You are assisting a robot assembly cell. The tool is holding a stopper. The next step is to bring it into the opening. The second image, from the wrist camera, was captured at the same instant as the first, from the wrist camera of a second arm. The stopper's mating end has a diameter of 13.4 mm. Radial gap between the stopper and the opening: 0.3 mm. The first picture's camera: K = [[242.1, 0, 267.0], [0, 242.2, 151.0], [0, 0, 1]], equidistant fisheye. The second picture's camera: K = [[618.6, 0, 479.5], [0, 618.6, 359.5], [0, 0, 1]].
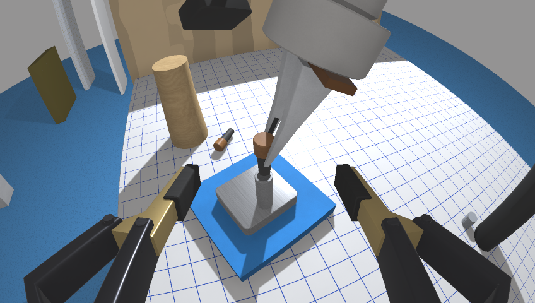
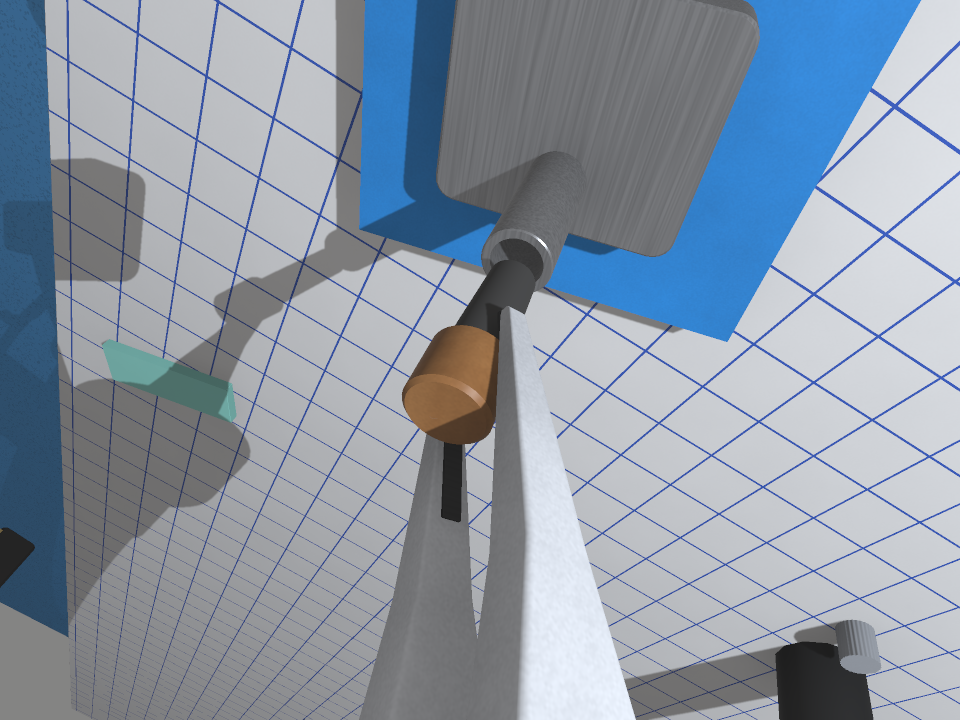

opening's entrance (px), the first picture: (263, 175)
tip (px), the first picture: (264, 171)
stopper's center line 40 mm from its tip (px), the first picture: (263, 143)
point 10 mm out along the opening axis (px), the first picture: (263, 169)
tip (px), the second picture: (512, 280)
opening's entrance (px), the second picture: (516, 263)
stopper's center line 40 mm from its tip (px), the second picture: (456, 391)
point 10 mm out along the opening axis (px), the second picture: (506, 284)
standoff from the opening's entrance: 7 mm
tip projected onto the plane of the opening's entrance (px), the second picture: (519, 266)
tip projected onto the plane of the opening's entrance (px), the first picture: (264, 175)

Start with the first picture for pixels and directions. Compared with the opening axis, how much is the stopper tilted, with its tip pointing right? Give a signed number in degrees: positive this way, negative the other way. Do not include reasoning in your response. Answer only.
-0.6

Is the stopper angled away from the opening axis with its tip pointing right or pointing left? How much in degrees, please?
left, 0.6 degrees

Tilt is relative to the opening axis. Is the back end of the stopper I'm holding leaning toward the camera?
Yes.

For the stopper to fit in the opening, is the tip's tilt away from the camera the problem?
Yes

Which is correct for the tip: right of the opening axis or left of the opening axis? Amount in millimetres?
right, 1 mm

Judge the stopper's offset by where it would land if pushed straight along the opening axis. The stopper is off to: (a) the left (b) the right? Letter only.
b
